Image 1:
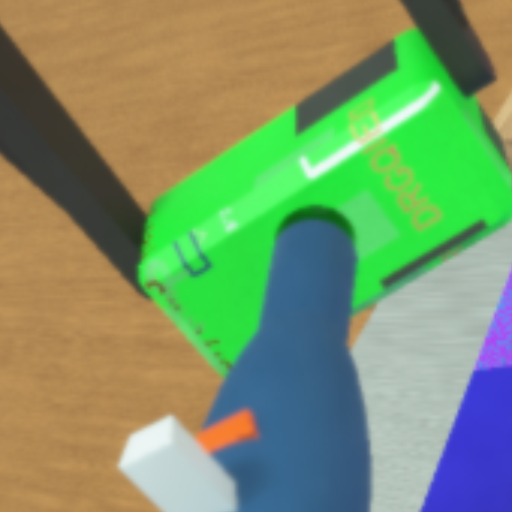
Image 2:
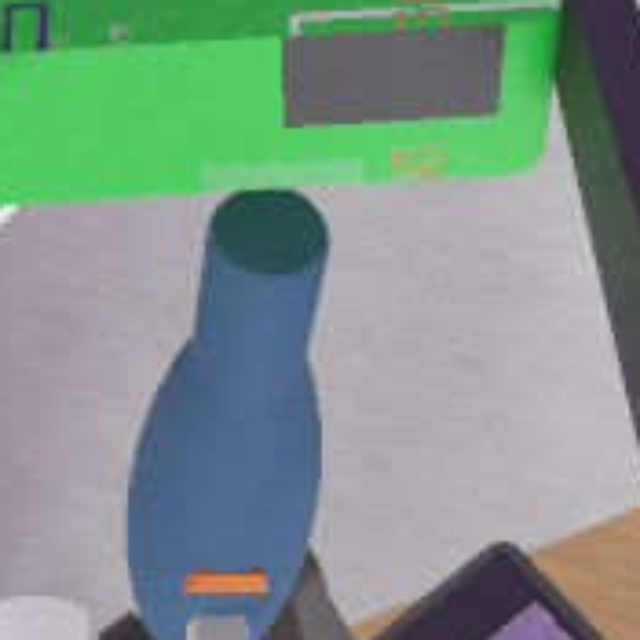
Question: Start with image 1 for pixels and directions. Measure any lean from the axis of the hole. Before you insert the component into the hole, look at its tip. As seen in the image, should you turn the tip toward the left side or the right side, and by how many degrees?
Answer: The left side, 6 degrees

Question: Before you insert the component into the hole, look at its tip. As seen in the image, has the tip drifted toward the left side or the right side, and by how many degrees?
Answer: The right side, 6 degrees

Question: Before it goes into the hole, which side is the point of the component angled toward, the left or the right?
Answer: It's angled toward the right.

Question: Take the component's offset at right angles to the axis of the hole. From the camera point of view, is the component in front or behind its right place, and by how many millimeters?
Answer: In front, 4.6 mm

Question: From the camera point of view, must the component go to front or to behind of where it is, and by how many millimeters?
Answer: To behind, 4.6 mm

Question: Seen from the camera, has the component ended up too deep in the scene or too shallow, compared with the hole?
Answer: Too shallow

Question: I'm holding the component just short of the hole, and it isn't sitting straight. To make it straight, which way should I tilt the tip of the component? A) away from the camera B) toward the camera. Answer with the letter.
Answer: A

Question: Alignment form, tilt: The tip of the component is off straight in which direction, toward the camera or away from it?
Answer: The tip is off straight by 5° toward the camera.
